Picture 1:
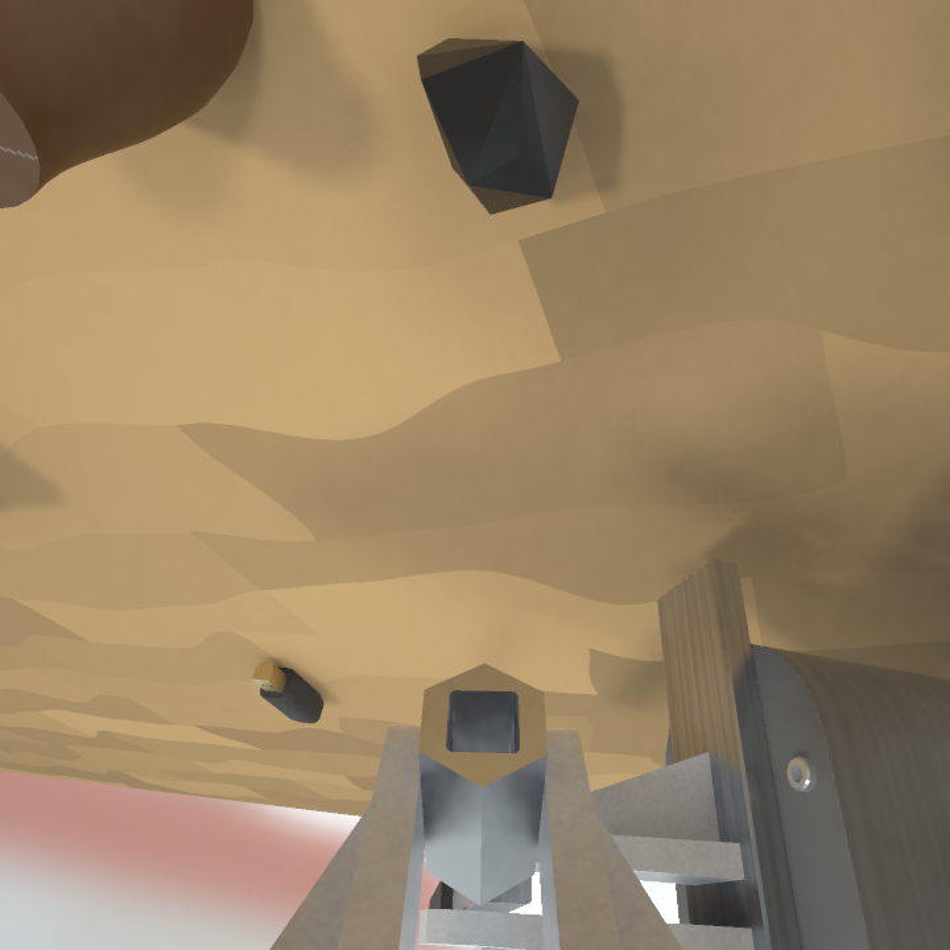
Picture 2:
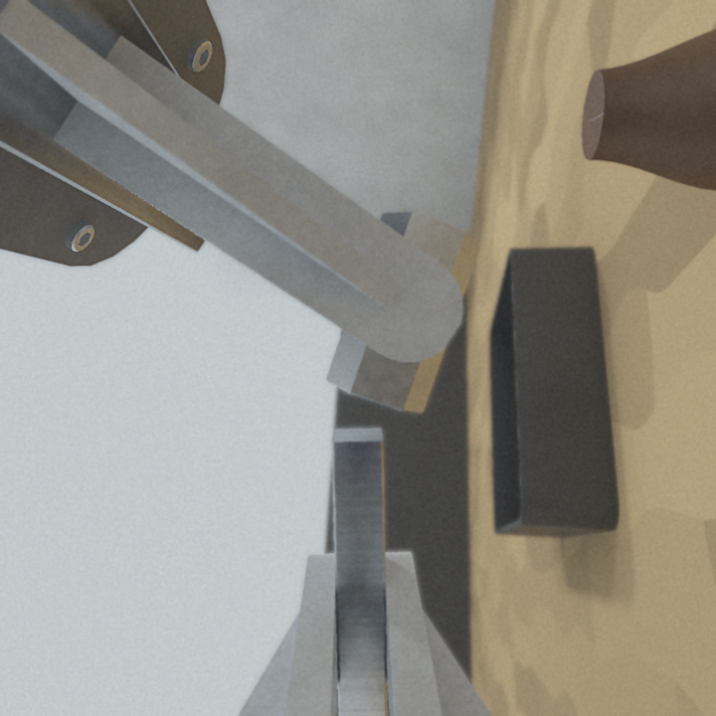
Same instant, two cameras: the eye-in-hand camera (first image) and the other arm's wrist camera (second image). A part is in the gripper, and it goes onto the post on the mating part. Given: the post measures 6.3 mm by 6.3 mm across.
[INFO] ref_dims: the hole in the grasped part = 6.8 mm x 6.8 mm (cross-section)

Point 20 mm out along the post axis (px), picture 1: (529, 850)
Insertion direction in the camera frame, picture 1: [-0.08, 0.54, 0.84]

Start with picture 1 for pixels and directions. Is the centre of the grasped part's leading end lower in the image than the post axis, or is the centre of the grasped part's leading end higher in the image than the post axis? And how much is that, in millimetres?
Higher, 2.4 mm

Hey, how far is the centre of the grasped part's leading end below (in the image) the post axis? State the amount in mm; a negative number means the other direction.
-2.4
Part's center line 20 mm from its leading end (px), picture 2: (424, 251)

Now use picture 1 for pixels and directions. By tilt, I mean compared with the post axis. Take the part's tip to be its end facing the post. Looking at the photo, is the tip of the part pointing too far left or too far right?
It's pointing too far right.
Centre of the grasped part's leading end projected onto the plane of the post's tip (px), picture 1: (478, 848)

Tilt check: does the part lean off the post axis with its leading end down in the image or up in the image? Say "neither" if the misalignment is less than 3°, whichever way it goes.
Down
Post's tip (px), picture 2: (357, 434)
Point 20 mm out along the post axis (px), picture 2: (354, 273)
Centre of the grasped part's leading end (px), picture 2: (373, 397)
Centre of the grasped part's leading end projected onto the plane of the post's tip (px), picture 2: (374, 427)
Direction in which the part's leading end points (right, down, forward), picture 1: [0.00, 0.80, 0.60]
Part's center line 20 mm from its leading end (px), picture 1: (483, 739)

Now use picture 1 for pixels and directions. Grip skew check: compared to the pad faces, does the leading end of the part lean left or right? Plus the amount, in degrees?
0°
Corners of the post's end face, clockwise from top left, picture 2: (333, 428), (381, 427), (383, 440), (331, 442)
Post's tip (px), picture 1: (504, 871)
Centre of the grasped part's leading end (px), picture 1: (481, 843)

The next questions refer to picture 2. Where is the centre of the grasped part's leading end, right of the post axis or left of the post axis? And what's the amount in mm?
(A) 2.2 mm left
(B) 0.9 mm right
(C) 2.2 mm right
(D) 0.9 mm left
C

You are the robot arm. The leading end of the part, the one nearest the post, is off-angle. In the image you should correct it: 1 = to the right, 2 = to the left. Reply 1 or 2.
1

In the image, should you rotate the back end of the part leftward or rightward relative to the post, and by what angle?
Leftward, 20°
